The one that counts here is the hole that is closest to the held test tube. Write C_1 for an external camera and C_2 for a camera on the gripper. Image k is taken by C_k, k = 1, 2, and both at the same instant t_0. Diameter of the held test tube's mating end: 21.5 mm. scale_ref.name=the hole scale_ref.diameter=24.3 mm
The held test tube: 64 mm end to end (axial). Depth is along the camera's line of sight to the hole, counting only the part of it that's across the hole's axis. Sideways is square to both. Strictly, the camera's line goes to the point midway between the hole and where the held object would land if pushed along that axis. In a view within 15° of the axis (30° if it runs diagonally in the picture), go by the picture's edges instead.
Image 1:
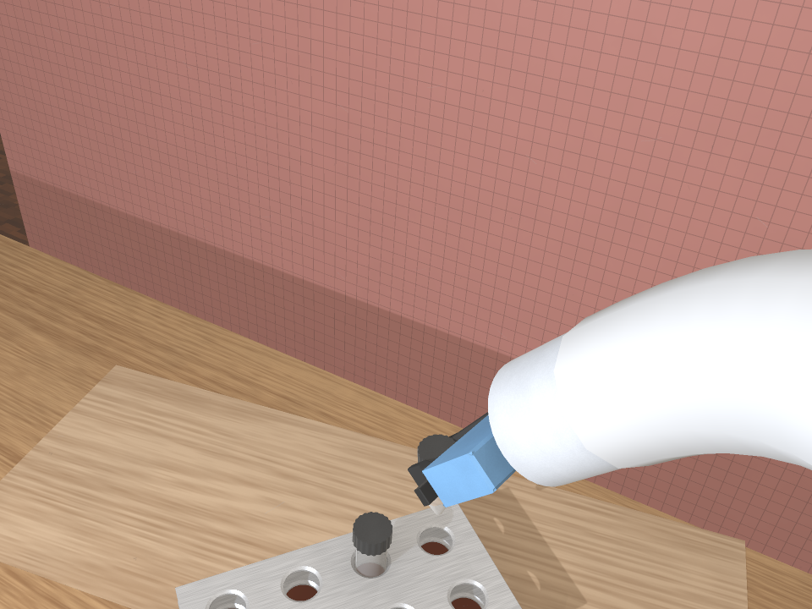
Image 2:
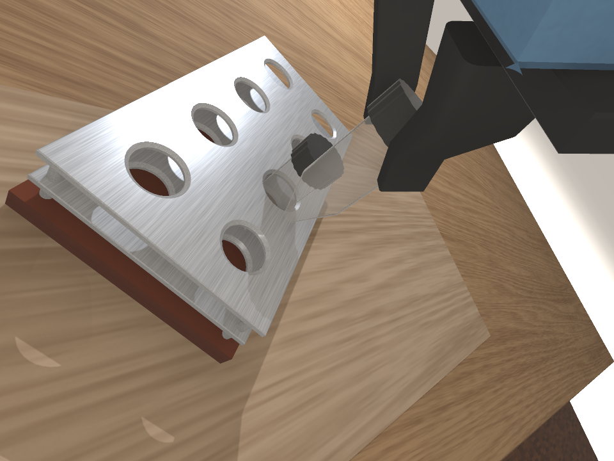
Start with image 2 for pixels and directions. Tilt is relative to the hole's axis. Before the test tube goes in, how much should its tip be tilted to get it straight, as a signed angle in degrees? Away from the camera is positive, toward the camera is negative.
+5.4°
